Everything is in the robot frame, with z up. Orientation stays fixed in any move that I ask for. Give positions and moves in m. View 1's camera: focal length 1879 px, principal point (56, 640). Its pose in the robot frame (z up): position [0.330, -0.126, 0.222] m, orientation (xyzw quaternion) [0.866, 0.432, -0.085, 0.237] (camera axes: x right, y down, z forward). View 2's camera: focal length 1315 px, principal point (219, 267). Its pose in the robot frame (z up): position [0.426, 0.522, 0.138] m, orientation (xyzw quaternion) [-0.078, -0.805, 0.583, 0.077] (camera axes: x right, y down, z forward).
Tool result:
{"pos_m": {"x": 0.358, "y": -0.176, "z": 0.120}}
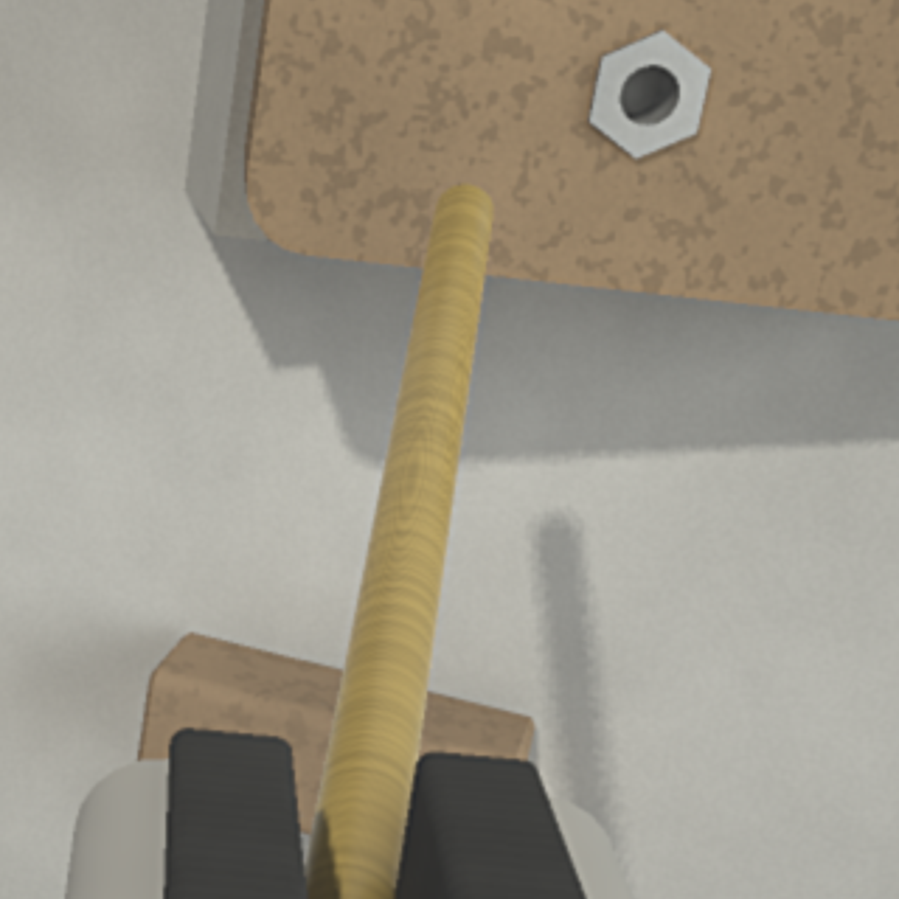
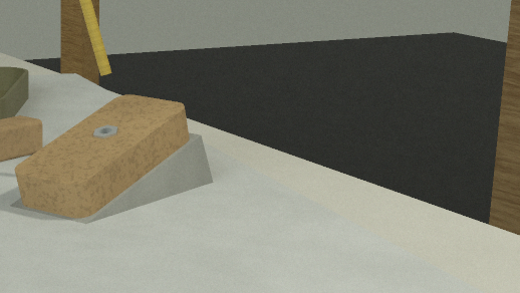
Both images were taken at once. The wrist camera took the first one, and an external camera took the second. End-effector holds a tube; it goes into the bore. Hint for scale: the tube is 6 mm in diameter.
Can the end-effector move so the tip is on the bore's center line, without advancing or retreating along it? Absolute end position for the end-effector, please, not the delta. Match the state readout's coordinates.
{"x": 0.365, "y": -0.153, "z": 0.114}
